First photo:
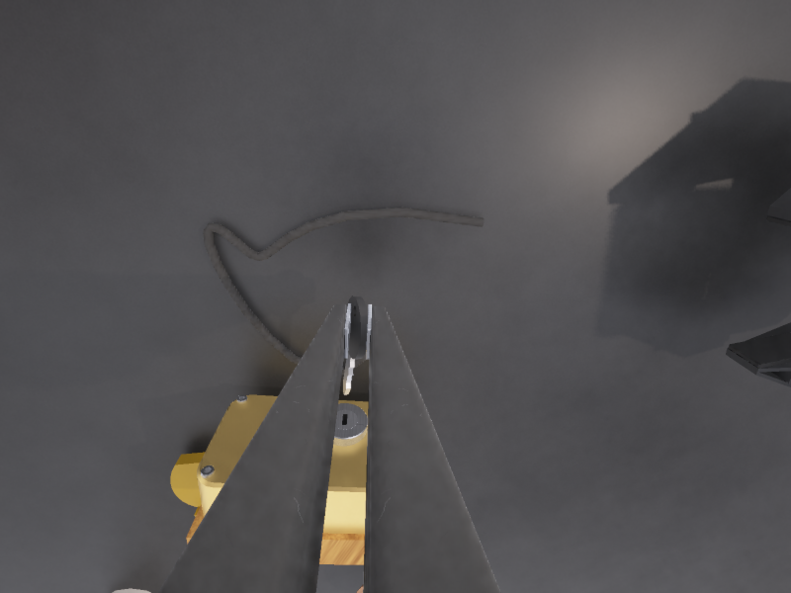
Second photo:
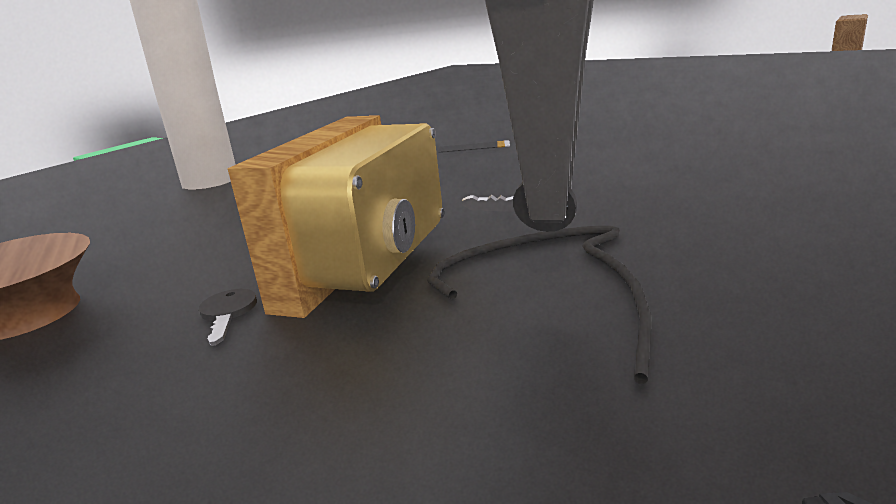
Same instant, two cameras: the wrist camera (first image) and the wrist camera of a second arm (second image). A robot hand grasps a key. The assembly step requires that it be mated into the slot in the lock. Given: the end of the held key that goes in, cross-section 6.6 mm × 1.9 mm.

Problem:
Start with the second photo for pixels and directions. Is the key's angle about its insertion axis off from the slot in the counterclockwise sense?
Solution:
Yes.

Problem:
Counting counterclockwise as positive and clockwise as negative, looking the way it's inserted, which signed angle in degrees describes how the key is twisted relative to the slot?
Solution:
16°

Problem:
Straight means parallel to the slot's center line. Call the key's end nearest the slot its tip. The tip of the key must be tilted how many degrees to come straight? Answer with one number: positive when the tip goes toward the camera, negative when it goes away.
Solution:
+3°

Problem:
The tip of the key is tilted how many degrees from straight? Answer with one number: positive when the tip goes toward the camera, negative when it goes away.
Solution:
-3°

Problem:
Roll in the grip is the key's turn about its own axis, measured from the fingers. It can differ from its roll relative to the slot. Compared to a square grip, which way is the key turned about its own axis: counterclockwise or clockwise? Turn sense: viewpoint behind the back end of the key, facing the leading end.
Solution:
counterclockwise

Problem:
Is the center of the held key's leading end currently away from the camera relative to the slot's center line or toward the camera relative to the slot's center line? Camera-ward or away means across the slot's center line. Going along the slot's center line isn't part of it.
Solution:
toward

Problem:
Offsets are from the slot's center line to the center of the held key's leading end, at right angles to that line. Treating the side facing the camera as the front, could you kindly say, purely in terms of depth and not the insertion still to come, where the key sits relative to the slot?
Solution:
In front of it
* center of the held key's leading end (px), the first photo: (345, 393)
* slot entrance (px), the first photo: (344, 419)
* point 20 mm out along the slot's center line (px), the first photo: (347, 387)
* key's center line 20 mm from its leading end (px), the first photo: (351, 354)
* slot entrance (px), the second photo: (404, 225)
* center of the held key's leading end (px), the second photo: (462, 201)
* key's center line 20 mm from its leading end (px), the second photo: (511, 203)
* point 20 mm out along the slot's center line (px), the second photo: (449, 227)
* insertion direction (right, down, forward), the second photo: [-0.94, -0.04, 0.34]
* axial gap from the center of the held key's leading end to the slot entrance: 26.5 mm
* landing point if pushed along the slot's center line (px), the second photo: (402, 201)
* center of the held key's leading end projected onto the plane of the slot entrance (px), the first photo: (341, 437)

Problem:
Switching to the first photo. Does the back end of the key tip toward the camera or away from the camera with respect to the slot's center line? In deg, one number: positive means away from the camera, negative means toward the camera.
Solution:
0
